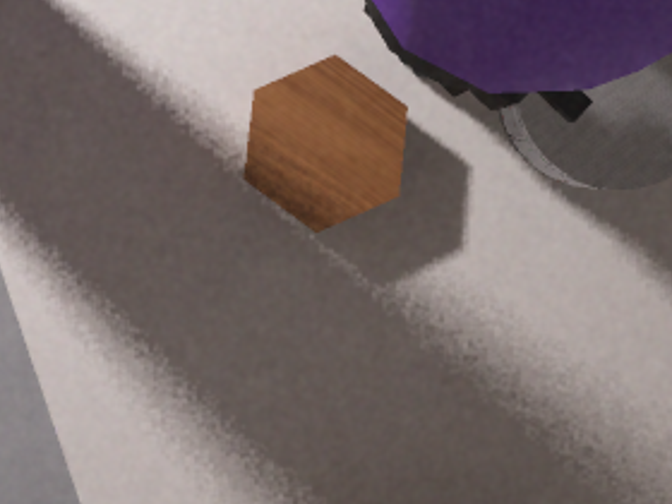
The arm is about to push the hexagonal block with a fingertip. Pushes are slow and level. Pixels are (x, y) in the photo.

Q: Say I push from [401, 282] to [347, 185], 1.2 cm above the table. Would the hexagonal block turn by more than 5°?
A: No
